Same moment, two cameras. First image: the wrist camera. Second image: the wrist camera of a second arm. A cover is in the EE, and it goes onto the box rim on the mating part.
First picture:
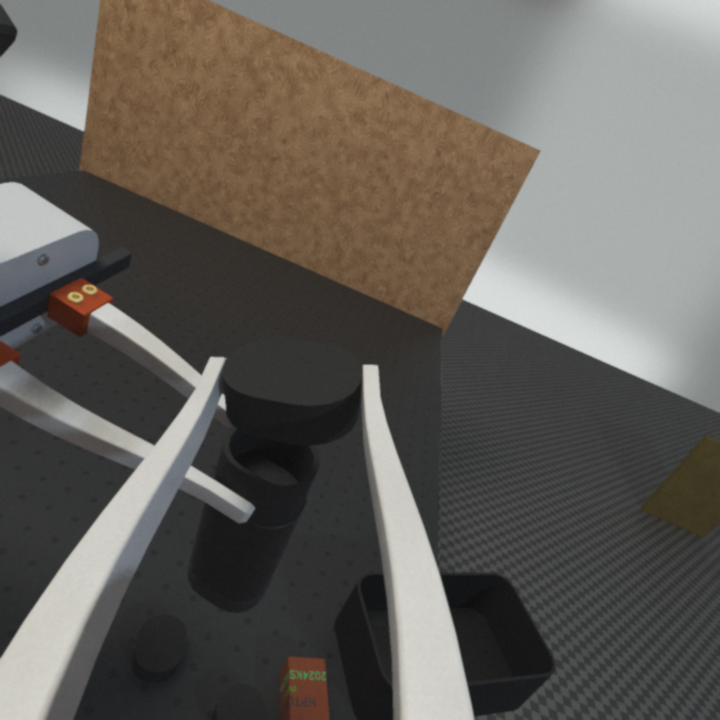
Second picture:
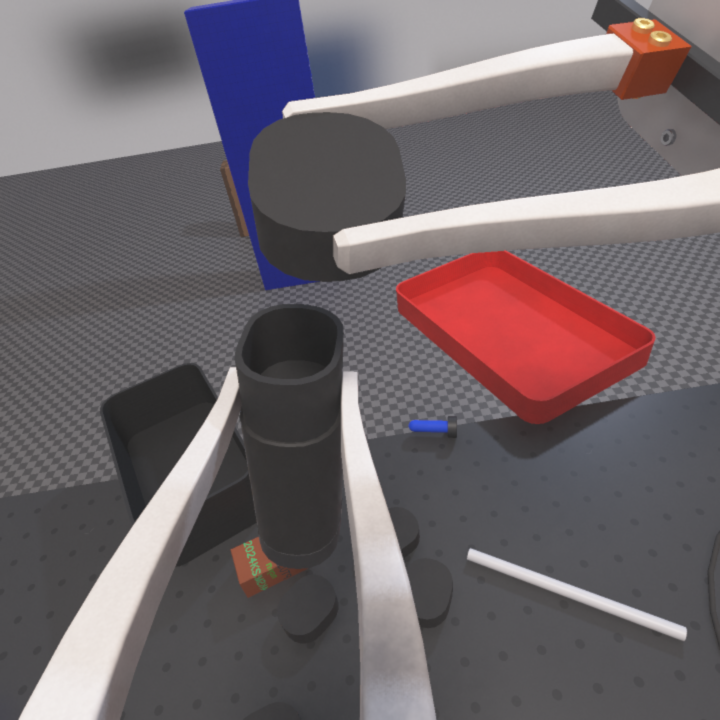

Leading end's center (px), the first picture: [293, 406]
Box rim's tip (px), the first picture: [272, 451]
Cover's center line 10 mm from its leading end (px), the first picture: [293, 381]
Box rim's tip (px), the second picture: [291, 340]
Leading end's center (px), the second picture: [327, 218]
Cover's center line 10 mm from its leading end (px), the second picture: [327, 184]
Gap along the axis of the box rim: 36 mm
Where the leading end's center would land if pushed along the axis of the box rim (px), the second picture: [327, 333]
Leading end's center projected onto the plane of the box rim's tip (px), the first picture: [269, 474]
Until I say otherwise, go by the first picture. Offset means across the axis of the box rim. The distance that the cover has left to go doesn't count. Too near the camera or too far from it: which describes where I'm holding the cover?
Too near the camera.
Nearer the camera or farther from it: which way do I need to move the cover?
Farther from it.
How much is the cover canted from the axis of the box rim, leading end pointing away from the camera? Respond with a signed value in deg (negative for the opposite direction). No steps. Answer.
-4
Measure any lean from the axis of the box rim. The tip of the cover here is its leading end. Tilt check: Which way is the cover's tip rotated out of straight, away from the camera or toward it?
The tip is rotated 4° toward the camera.
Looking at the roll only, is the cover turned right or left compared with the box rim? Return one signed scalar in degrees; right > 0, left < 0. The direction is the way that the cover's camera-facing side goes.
10
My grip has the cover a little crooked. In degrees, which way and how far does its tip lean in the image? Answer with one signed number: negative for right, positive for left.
-16°
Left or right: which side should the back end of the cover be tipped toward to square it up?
Right
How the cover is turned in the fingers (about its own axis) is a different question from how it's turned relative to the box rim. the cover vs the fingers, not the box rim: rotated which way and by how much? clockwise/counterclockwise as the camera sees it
clockwise, 13°
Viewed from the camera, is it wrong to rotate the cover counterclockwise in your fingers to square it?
No
